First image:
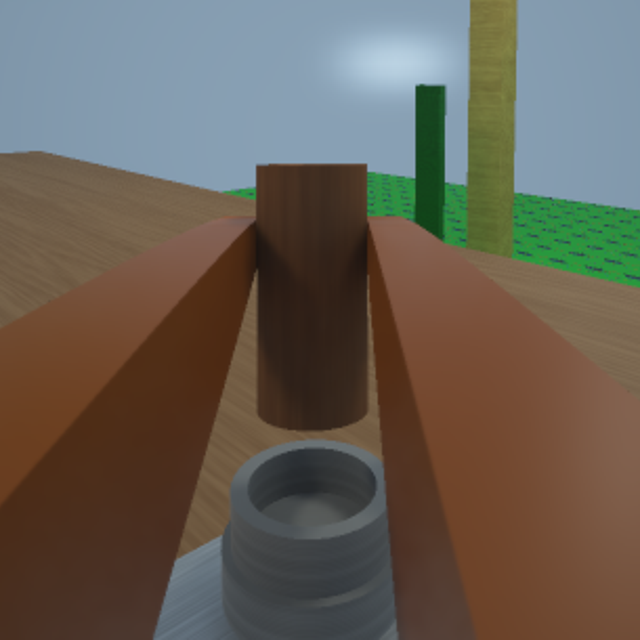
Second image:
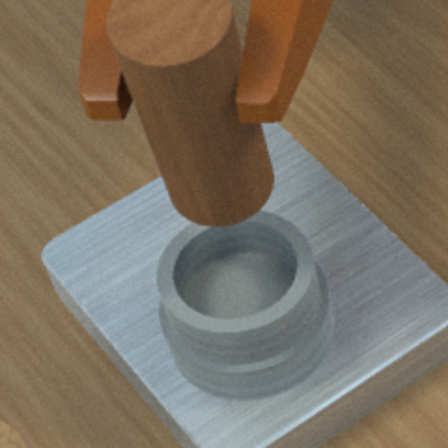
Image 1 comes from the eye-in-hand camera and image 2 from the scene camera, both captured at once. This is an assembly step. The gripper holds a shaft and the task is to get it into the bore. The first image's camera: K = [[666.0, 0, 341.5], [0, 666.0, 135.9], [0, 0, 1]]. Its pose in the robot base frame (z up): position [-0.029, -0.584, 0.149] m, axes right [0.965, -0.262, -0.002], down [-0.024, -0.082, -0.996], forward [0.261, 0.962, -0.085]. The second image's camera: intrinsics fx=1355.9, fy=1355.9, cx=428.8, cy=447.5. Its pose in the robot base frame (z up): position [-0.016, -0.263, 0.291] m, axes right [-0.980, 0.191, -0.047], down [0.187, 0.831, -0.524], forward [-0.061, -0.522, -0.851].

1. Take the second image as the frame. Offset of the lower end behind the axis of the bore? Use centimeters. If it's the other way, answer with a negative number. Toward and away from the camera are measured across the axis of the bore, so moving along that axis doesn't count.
0.63

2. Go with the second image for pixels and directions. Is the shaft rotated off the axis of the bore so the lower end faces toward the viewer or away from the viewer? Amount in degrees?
6° away

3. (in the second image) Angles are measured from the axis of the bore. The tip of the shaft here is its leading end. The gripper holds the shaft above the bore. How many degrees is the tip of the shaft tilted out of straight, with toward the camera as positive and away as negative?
-6°

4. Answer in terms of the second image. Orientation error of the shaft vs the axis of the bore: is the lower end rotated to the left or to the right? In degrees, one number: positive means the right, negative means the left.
2
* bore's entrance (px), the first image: [312, 483]
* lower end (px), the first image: [312, 408]
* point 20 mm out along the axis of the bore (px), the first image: [311, 391]
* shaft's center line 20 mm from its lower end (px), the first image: [312, 305]
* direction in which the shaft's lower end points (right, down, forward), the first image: [0.01, 1.00, -0.03]
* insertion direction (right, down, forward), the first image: [0.00, 1.00, 0.09]
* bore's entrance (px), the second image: [235, 268]
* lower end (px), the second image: [221, 182]
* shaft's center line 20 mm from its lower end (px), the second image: [201, 119]
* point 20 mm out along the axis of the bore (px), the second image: [218, 205]
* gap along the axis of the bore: 1.97 cm
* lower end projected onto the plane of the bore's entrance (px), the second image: [237, 245]
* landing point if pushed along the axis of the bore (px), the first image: [313, 503]

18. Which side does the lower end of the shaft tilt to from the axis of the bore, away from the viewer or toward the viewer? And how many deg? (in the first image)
6° toward

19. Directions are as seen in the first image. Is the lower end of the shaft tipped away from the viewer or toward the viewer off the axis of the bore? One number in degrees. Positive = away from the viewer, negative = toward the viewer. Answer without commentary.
-6
